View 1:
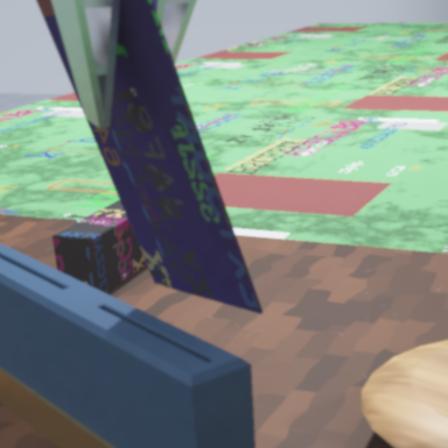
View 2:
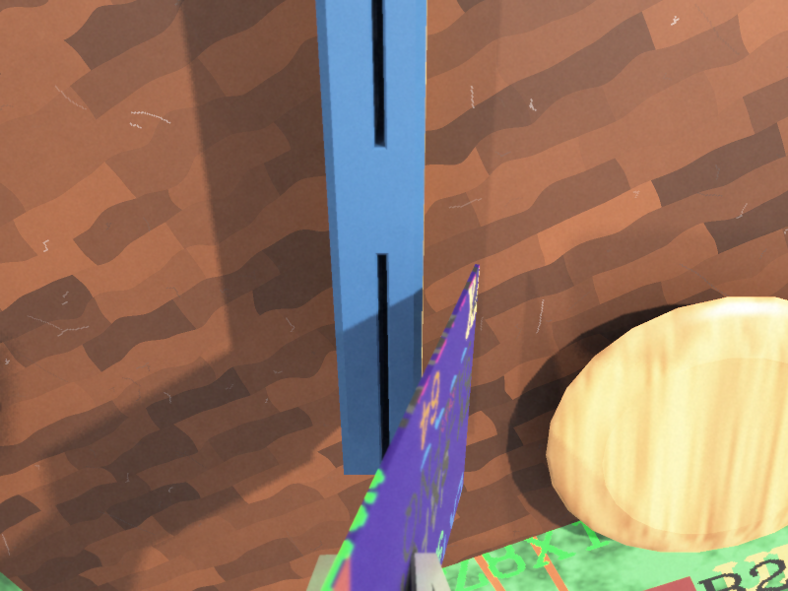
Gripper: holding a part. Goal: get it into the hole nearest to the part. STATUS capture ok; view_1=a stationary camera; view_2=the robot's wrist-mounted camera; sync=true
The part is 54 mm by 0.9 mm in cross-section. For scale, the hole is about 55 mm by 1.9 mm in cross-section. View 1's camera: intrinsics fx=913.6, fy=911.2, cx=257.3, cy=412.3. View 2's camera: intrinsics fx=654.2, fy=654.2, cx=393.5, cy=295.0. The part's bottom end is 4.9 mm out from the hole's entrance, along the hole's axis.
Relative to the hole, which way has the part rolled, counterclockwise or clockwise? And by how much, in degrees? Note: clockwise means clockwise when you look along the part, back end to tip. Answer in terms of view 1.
0.9 deg clockwise
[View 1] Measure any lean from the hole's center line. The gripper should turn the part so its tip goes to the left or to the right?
So the tip goes to the left.
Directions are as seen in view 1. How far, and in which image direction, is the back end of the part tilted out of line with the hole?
15.9° to the left
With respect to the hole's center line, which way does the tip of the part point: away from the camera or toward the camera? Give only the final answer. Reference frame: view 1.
Away
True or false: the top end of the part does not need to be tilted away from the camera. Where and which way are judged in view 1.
False
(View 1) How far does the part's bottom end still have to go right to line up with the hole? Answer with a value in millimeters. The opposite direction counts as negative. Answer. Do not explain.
-15.6
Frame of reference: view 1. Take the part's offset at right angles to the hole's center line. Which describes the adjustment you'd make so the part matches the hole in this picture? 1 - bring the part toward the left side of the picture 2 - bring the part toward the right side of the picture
1
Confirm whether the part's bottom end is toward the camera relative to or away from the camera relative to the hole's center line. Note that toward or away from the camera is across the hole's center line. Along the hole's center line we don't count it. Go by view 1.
Away
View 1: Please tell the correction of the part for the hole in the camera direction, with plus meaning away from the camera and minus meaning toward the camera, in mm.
-9.6 mm
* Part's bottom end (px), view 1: [205, 297]
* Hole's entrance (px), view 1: [152, 331]
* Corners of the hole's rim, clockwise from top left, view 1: [99, 306], [104, 305], [213, 359], [207, 361]
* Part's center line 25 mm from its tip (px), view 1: [173, 217]
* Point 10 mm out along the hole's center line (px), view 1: [148, 297]
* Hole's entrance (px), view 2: [383, 368]
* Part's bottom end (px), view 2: [468, 382]
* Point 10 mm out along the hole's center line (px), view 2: [383, 395]
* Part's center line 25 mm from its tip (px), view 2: [446, 449]
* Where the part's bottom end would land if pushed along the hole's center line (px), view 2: [466, 369]
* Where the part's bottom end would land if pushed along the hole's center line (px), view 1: [206, 313]
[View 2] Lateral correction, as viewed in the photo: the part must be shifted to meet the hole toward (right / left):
Left
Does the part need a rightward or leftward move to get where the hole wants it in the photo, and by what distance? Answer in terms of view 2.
Leftward, 18.3 mm
